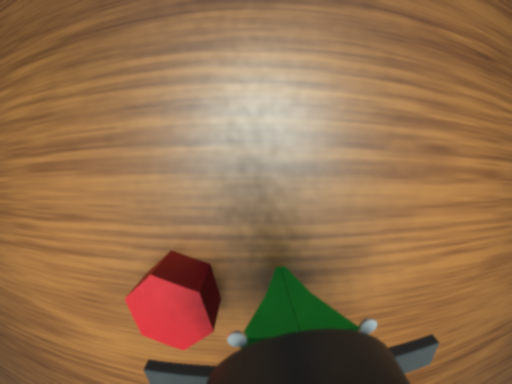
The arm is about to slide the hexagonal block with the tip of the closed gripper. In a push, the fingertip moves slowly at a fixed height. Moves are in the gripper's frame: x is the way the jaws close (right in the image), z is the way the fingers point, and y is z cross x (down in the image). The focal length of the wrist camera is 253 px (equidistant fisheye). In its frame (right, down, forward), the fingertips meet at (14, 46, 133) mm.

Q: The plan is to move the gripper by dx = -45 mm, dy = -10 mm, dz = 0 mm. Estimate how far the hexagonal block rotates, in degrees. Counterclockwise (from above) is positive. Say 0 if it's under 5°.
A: 21
